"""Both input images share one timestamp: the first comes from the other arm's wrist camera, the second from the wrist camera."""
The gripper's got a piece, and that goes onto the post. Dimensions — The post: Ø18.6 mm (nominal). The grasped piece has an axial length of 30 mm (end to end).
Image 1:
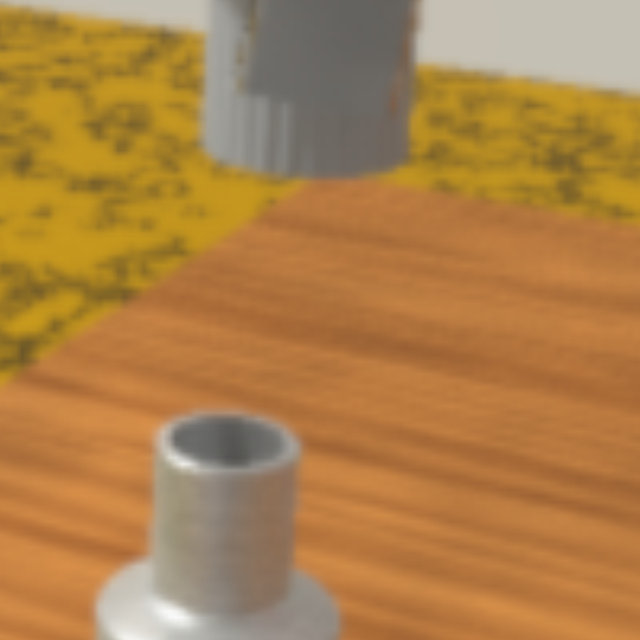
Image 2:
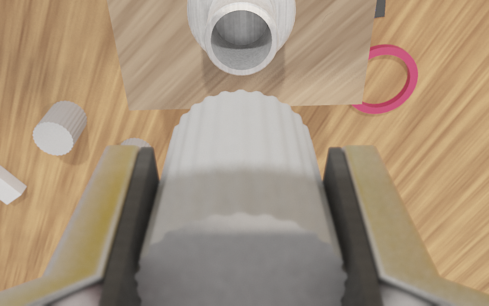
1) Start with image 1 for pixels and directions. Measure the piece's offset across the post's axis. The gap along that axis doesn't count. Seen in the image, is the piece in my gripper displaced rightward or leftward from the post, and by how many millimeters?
Rightward, 7.4 mm

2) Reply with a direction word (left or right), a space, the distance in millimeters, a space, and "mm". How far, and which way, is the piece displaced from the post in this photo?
right 7.4 mm
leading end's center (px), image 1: (304, 149)
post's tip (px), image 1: (228, 440)
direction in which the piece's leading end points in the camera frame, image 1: [-0.05, 0.97, 0.23]
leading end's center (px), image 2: (241, 154)
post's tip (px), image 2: (241, 41)
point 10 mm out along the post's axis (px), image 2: (241, 55)
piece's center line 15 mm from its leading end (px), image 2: (241, 210)
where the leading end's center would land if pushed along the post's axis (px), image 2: (241, 69)
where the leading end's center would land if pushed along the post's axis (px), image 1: (285, 443)
